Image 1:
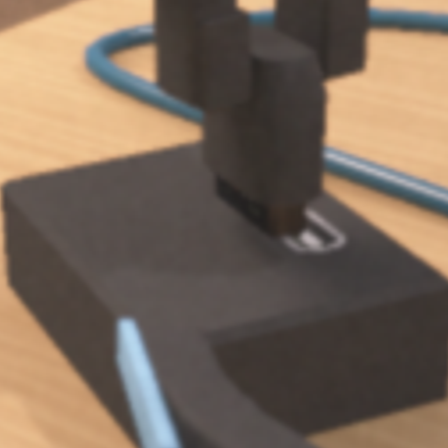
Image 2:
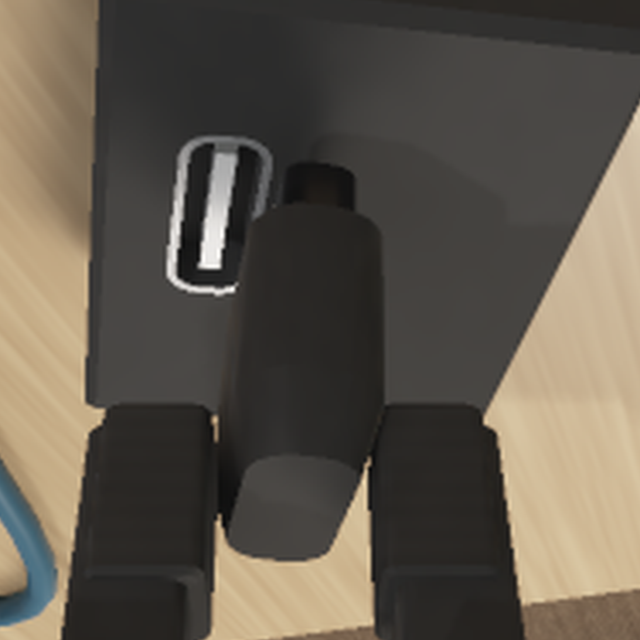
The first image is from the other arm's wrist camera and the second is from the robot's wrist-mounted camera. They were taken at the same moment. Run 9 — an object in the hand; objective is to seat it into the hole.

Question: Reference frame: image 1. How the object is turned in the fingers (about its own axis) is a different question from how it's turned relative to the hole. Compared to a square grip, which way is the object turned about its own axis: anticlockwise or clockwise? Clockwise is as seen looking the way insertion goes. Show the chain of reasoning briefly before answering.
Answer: Across its leading end, its midline runs from (239, 215) to (278, 209)
Square in the fingers, that would run from (241, 216) to (276, 207)
So it's rolled about 9° clockwise
Answer: clockwise
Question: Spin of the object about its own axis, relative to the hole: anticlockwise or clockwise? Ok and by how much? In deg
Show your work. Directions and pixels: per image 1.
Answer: Across its leading end, its midline runs from (239, 215) to (278, 209)
Matched to the hole, that would run from (239, 215) to (278, 208)
So it's rolled about 1° clockwise
Answer: clockwise, 1°
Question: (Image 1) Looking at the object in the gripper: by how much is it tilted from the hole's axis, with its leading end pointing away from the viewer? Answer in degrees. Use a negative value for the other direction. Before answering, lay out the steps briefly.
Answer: If it were straight, the object would be seen about 65° from end-on
It's seen about 68° from end-on
Its tail end leans 68 - 65 = 3° away from the viewer, so its leading end points toward the viewer
Answer: -3
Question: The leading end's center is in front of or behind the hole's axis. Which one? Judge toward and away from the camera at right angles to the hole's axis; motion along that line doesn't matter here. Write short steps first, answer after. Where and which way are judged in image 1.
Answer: Image 1: leading end at (259, 212), hole at (289, 219)
Image 2: leading end at (302, 237), hole at (217, 220)
Let g be the gap along the axis, d the offset away from image 1's camera, and s the offset to the right in image 1
s ≈ -5.2 mm
In image 1 it looks 1.2 mm out along the axis: 0.91 g + 0.42 d = 1.2
In image 2 it looks 8.9 mm across the axis (right is positive): -0.53 d - 0.85 s = 8.9
Solving: g = 5.2 mm, d = -8.5 mm
Answer: in front
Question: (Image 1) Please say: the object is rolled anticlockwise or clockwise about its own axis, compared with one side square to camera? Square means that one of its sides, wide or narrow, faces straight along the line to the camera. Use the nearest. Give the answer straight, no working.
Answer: anticlockwise
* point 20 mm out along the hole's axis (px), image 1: (291, 112)
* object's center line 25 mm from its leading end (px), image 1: (263, 69)
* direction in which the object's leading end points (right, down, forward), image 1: [0.04, 0.89, 0.46]
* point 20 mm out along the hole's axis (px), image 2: (207, 381)
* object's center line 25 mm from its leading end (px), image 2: (292, 464)
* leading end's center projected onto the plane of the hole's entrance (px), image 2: (302, 198)
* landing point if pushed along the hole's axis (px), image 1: (258, 240)
